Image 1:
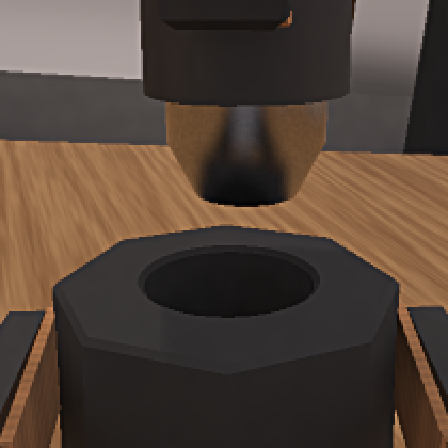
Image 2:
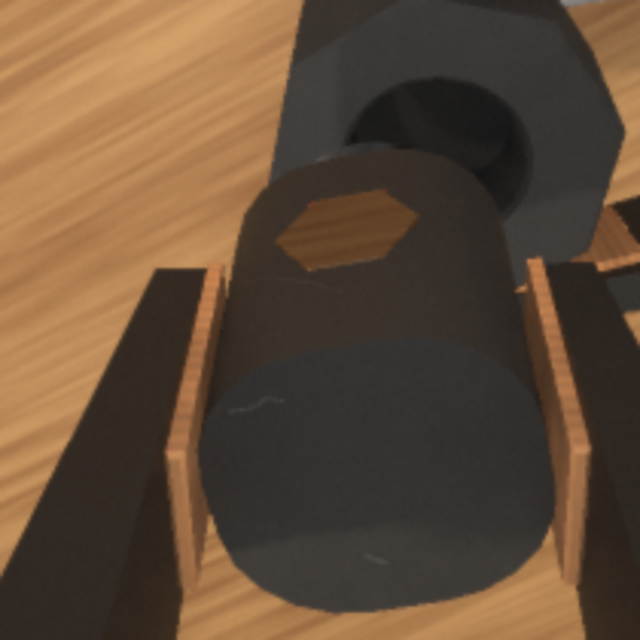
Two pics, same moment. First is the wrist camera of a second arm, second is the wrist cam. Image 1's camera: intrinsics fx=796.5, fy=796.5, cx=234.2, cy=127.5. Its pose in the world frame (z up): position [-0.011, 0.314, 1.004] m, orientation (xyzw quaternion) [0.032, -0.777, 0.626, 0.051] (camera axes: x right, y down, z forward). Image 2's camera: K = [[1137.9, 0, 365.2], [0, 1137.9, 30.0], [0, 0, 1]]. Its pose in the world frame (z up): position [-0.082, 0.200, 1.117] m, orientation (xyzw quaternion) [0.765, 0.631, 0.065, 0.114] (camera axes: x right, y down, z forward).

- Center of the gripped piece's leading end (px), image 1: (246, 189)
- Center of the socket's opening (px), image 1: (228, 277)
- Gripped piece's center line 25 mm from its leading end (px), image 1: (245, 44)
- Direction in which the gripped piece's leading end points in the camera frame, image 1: [0.01, 0.97, 0.23]
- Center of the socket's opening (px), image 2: (436, 164)
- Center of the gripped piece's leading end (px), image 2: (374, 196)
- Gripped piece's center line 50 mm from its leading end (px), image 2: (377, 443)
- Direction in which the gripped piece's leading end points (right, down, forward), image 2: [0.00, -0.37, 0.93]
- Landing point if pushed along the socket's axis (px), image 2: (375, 156)
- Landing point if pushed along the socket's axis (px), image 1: (246, 256)
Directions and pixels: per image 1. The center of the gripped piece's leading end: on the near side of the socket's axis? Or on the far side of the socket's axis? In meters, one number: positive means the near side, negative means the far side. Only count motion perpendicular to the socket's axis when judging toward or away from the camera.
-0.0091
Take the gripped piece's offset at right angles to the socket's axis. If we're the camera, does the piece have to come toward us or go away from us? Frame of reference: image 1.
toward us
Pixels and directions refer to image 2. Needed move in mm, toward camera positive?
-1.6 mm
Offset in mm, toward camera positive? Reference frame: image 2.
1.6 mm
